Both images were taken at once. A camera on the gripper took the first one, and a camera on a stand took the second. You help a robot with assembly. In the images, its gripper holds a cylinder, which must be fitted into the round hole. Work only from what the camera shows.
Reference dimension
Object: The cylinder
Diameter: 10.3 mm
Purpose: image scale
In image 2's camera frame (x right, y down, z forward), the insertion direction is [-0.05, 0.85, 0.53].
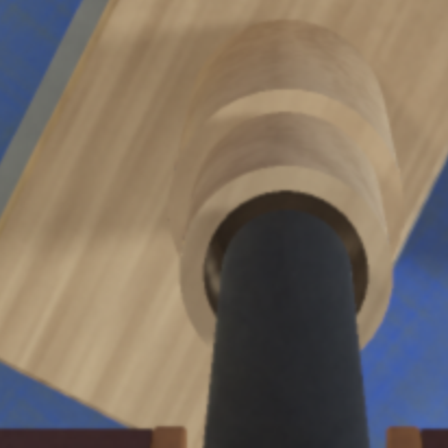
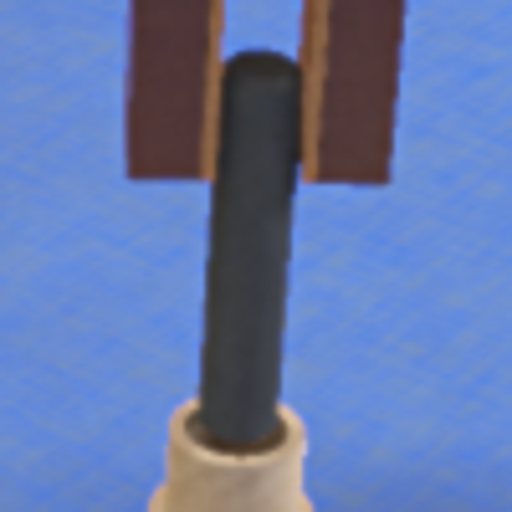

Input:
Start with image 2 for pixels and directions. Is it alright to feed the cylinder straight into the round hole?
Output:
Yes. It's lined up and straight, so push it straight in.
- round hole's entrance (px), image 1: (286, 273)
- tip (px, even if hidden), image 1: (286, 268)
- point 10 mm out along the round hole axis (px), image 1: (285, 337)
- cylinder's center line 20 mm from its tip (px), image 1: (286, 410)
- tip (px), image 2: (237, 425)
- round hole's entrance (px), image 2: (236, 428)
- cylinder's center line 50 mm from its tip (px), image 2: (261, 67)
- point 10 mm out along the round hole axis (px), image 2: (241, 360)
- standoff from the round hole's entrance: 0.2 mm
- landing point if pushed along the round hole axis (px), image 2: (236, 426)
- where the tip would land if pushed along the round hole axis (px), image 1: (286, 267)
